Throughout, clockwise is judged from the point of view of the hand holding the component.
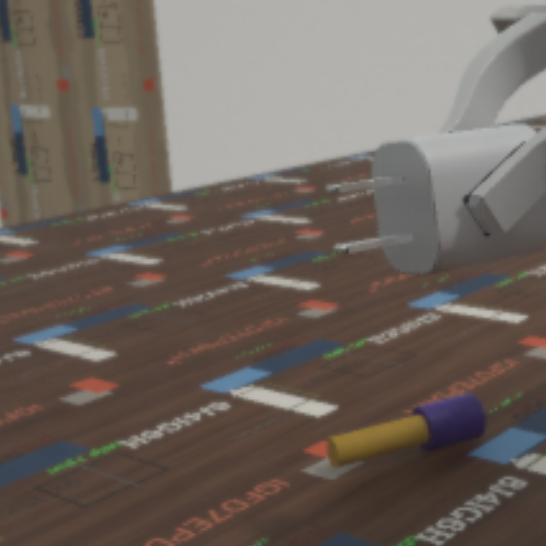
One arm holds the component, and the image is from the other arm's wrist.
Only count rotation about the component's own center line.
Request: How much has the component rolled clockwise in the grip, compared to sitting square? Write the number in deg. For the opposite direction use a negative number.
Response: 8.3
